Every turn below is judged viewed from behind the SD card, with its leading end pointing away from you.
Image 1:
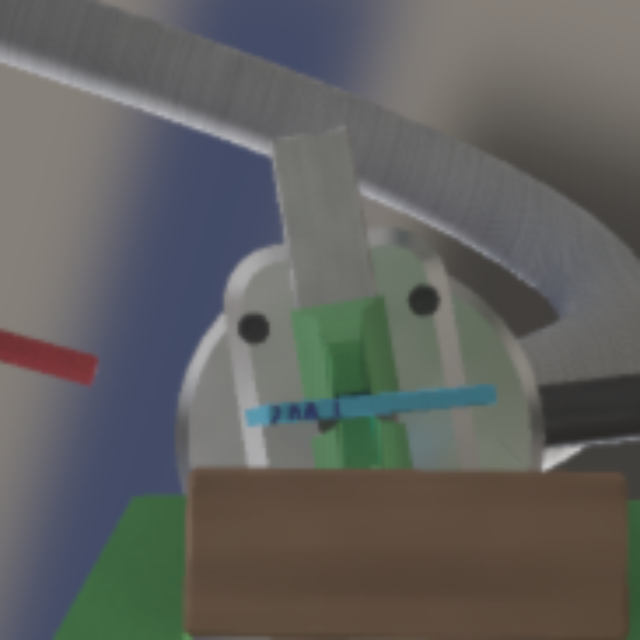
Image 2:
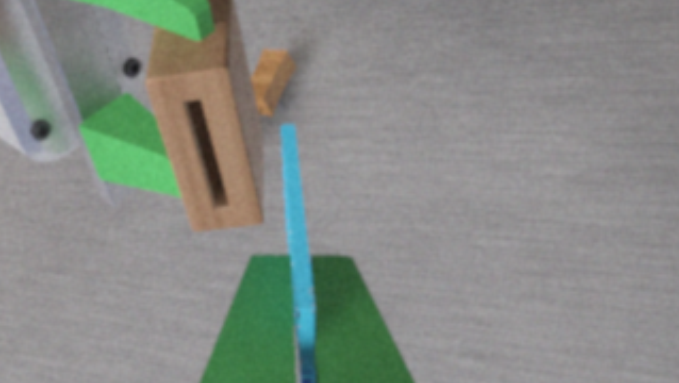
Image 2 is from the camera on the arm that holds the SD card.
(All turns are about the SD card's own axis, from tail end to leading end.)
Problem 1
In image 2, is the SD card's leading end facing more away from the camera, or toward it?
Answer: Away
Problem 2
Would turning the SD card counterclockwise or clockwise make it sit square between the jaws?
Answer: Clockwise
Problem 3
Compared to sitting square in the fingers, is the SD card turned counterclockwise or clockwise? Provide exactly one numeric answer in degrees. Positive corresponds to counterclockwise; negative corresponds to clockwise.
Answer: 4
